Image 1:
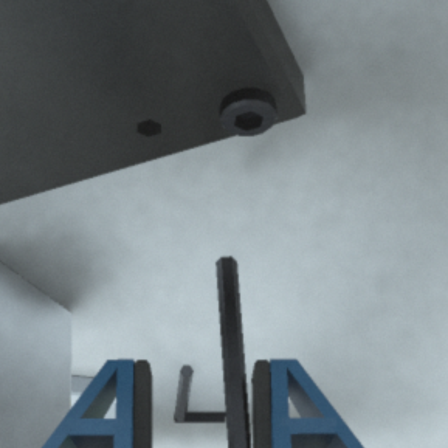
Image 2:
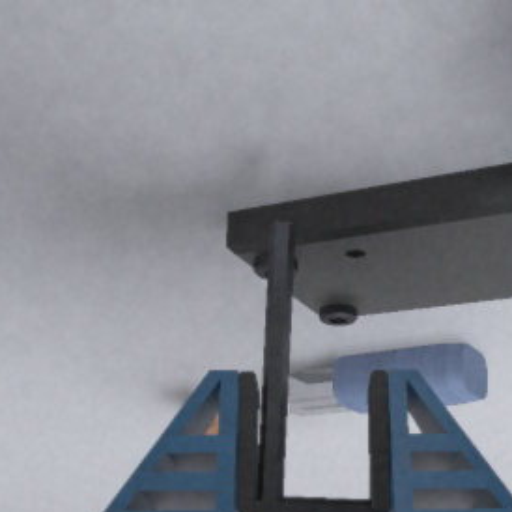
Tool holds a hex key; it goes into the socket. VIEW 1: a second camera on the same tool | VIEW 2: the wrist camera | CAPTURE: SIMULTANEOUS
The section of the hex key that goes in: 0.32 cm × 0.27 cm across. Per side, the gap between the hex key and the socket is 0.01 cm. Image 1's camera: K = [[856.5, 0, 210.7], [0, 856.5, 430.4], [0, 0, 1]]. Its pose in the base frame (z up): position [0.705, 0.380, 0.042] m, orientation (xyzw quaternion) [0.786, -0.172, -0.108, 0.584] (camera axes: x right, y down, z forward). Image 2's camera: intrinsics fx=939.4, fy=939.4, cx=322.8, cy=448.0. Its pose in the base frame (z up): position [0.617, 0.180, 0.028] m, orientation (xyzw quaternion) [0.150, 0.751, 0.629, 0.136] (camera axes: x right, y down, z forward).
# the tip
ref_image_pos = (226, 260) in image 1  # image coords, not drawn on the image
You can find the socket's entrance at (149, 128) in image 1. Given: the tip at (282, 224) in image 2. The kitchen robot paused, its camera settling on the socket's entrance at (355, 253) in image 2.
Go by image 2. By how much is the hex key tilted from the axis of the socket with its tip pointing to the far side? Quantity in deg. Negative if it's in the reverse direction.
-4
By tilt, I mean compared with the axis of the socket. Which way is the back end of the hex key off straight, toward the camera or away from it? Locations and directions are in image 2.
Away from the camera, by 4°.
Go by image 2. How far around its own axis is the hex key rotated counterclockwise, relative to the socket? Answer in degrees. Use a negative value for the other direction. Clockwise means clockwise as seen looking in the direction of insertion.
-24
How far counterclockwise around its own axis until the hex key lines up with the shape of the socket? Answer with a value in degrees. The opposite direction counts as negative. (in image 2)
24
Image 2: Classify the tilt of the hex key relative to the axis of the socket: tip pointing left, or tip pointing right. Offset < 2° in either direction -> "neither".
neither
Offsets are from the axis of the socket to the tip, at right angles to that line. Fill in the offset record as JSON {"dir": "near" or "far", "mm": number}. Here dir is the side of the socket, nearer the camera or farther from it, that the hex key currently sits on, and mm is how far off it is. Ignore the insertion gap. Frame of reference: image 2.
{"dir": "near", "mm": 23.1}
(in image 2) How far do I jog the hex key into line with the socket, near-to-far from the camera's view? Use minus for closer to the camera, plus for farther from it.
+23.1 mm
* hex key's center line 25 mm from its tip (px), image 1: (237, 420)
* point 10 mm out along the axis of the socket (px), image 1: (149, 200)
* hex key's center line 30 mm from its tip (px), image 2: (271, 472)
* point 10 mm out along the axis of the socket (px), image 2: (354, 319)
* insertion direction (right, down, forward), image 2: [0.02, -0.99, 0.17]
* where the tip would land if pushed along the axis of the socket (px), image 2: (283, 181)
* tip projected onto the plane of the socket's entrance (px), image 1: (225, 226)
